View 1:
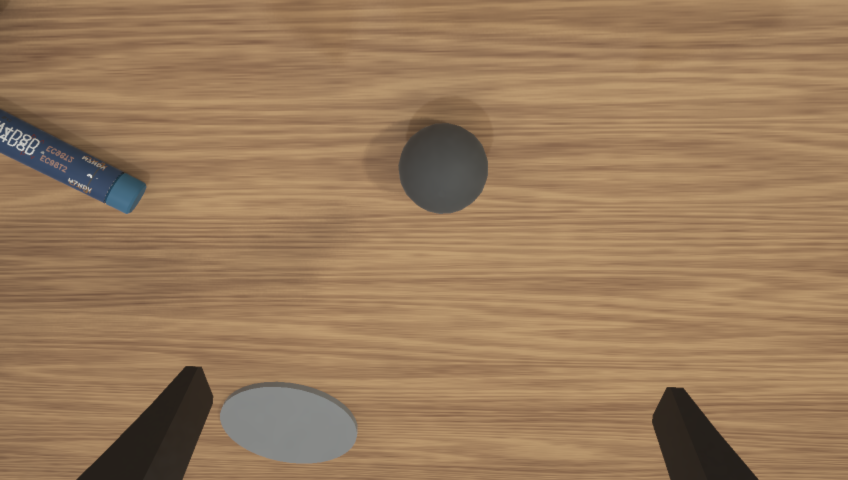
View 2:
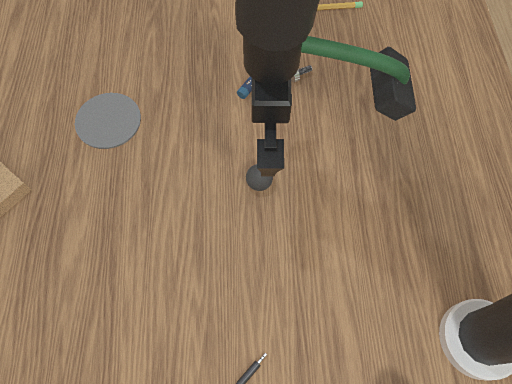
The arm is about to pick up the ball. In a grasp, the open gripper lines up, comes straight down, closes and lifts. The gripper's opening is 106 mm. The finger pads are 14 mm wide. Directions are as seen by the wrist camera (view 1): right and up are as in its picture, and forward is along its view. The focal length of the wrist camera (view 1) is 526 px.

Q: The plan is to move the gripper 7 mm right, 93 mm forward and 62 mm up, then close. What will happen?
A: It's held firmly, and lifts cleanly.
